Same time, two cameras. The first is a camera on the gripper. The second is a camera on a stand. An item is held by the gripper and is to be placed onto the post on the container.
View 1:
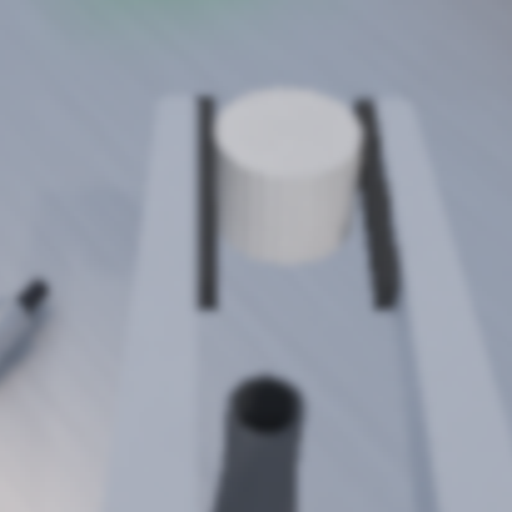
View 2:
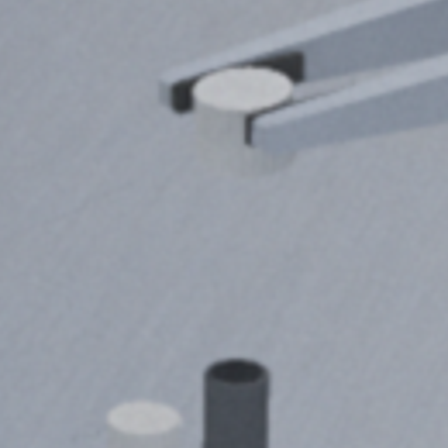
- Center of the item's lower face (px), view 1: (284, 216)
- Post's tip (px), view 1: (266, 406)
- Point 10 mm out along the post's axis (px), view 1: (270, 365)
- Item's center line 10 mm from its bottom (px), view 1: (287, 151)
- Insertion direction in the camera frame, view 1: [0.00, 0.73, 0.69]
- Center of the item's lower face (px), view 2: (246, 156)
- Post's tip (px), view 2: (237, 372)
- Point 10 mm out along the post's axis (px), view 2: (238, 321)
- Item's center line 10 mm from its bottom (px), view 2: (244, 104)
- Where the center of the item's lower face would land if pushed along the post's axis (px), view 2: (241, 370)
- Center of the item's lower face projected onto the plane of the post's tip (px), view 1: (266, 411)
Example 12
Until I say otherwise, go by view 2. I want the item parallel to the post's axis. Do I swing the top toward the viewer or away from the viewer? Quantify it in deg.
Away, 5°
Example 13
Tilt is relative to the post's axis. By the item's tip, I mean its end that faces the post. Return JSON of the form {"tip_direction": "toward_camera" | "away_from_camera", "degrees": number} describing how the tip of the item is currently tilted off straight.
{"tip_direction": "away_from_camera", "degrees": 5}
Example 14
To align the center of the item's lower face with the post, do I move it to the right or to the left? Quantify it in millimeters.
Left, 1 mm
